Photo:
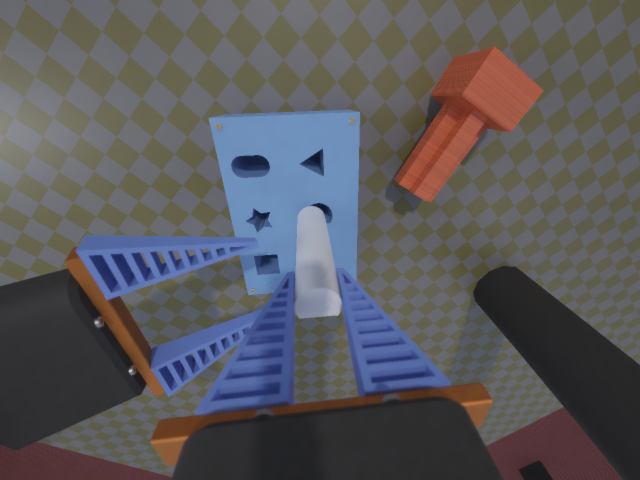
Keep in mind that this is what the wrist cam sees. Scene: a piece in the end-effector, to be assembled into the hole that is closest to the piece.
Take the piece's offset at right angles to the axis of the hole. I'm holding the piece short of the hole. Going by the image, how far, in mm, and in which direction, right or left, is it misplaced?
6.0 mm, left
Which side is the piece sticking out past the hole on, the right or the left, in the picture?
left
